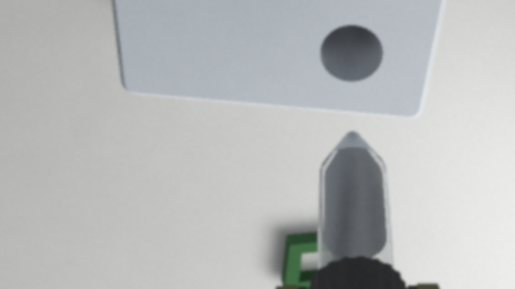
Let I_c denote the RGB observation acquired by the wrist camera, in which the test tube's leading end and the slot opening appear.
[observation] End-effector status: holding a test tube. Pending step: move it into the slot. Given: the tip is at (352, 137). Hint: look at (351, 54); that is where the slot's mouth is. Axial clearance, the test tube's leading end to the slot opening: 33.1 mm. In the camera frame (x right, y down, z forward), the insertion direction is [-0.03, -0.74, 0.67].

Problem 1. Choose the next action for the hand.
It's lined up and straight, so guide it straight in.

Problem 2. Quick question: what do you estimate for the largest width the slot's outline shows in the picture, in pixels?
63 px

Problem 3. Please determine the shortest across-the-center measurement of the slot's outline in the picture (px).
57 px

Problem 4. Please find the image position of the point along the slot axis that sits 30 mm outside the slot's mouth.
(354, 129)

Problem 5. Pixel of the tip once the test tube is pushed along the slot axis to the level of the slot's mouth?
(349, 53)

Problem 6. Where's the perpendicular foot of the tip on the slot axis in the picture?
(354, 137)
